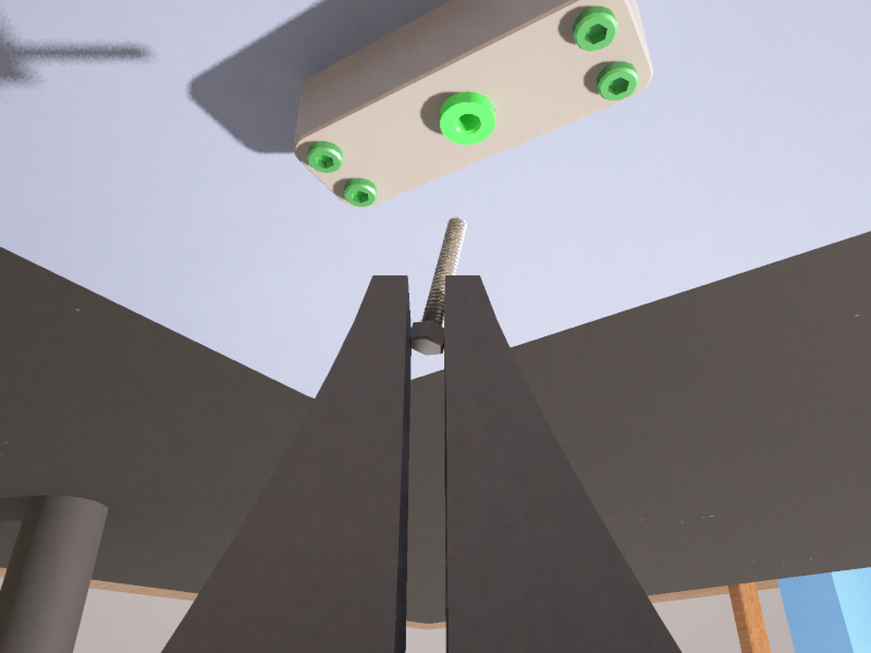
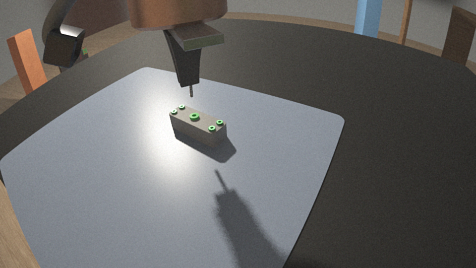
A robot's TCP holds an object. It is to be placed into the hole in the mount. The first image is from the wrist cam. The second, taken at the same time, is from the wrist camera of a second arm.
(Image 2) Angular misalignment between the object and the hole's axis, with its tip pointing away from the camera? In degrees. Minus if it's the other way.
12.1

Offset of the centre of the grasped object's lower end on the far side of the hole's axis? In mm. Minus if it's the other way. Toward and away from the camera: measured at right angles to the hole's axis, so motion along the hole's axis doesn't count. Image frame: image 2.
-2.0

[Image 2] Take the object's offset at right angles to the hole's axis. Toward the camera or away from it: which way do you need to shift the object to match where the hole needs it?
Away
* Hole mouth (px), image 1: (467, 124)
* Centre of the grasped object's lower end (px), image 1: (457, 223)
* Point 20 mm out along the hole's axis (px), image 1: (470, 217)
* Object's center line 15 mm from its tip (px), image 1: (436, 305)
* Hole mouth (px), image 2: (194, 115)
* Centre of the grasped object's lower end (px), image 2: (191, 96)
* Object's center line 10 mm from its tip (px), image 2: (190, 87)
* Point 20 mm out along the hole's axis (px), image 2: (191, 96)
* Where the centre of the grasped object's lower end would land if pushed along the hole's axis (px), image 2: (194, 116)
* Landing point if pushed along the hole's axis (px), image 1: (455, 123)
